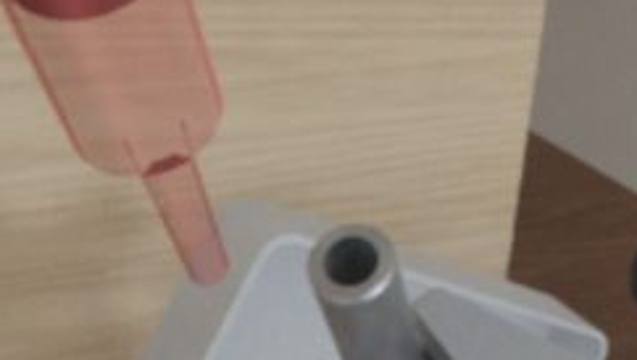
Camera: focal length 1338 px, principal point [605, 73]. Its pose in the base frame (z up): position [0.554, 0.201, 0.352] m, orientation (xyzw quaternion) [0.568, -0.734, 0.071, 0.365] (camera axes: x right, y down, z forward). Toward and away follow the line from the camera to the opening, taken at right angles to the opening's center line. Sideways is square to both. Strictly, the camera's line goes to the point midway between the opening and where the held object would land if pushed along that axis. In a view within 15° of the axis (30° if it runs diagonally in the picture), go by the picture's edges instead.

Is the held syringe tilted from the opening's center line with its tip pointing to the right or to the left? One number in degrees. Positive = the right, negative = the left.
-3
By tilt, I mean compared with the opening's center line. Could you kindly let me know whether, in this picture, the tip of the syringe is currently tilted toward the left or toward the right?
The tip is tilted toward the left.
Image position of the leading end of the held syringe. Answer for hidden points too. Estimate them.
[208, 267]
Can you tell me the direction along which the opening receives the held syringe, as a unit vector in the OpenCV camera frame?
[-0.01, 0.55, 0.83]
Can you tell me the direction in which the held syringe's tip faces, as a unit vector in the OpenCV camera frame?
[-0.07, 0.55, 0.83]
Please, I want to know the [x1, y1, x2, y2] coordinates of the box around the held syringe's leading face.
[188, 249, 228, 286]
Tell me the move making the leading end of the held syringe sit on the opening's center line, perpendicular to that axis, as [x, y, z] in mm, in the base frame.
[-0.4, -9.6, 5.9]
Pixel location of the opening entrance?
[350, 261]
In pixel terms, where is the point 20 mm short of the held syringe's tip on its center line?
[158, 142]
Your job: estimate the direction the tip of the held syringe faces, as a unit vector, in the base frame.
[-0.86, -0.18, -0.47]
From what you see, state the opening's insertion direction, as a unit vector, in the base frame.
[-0.87, -0.23, -0.44]
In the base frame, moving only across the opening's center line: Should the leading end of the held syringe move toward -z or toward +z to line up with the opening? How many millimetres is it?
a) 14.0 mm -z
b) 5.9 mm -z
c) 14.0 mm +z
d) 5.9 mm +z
d
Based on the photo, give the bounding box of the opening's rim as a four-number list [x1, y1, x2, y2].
[323, 236, 378, 286]
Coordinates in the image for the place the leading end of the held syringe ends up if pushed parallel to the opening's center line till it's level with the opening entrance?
[212, 275]
